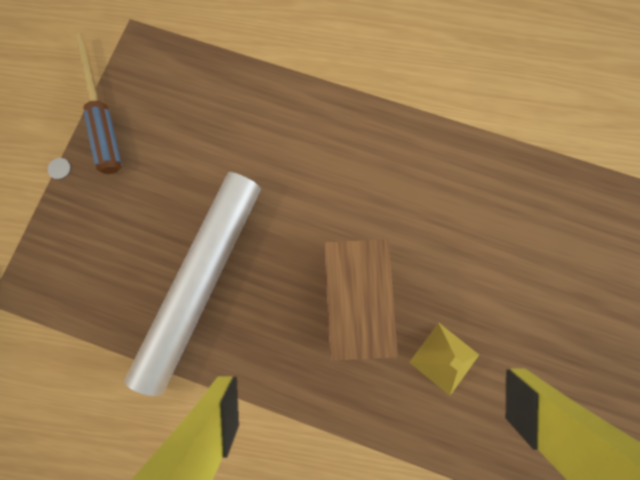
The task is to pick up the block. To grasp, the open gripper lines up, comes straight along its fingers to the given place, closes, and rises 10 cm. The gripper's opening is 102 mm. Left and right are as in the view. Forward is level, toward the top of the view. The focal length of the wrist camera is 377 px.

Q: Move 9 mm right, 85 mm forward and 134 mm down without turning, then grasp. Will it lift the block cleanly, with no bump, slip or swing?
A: Yes.

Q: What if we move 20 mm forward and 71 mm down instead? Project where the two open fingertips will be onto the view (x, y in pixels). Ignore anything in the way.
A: [266, 334] and [443, 330]

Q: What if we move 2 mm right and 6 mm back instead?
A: [242, 417] and [511, 409]

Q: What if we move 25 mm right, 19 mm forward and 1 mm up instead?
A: [303, 350] and [566, 343]

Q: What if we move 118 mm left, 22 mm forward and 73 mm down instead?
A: [66, 330] and [239, 325]

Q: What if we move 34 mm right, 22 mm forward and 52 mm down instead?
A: [326, 332] and [519, 327]

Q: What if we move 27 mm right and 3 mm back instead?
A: [309, 409] and [577, 402]

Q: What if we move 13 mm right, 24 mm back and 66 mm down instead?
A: [286, 417] and [474, 412]
